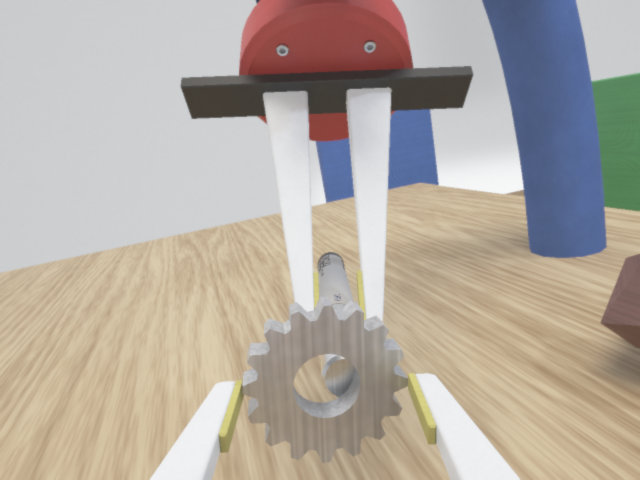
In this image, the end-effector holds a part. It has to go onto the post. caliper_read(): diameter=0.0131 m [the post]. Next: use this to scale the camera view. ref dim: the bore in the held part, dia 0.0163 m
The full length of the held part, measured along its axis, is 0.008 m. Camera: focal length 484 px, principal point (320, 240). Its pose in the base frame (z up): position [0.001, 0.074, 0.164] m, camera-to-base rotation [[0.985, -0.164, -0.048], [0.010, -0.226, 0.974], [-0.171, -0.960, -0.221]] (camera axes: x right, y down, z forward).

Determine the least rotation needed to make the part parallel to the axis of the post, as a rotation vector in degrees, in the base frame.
[-1, 0, -6]
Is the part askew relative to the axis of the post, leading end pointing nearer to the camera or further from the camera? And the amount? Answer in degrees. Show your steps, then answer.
If it were straight, the part would be seen about 25° from end-on
It's seen about 26° from end-on
Its back end leans 26 - 25 = 1° further from the camera, so its leading end points nearer to the camera
So: 1° nearer
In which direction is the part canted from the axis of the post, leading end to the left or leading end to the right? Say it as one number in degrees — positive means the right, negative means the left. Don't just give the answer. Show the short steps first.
Leading end at (322, 372)
10 mm back along its center line: (328, 390)
If it were straight, that would be at (323, 391)
The difference has a component of 4.8 px to the right
At about 4.24 px/mm, that's 4.8 / 4.24 = 1.1 mm
Its back end leans asin(1.1 / 10) = 6° that way, so its leading end points to the left
So: -6
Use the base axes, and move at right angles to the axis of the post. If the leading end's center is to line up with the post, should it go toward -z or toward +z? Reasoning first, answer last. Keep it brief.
Move to the right ≈ 5.9 mm, along [1.00, 0.02, -0.09]
Move further from the camera ≈ 3.3 mm, along [-0.09, -0.07, -0.99]
z: 5.9 × -0.09 + 3.3 × -0.99 = -3.8 mm
So: -z
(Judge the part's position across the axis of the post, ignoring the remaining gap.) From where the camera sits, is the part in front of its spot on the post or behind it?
in front
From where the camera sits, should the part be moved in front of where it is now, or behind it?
behind
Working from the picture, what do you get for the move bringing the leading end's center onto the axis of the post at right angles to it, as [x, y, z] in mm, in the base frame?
[5.6, -0.1, -3.8]
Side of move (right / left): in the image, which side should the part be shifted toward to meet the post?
Right
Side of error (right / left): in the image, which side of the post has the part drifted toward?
Left
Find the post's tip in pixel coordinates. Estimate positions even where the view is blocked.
(346, 378)
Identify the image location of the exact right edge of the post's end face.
(367, 376)
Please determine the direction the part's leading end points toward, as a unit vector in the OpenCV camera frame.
[-0.12, -0.16, 0.98]
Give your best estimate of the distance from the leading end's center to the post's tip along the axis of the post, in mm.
2.4
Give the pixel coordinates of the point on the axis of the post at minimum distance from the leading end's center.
(346, 382)
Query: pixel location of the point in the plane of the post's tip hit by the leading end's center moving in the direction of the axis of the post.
(322, 368)
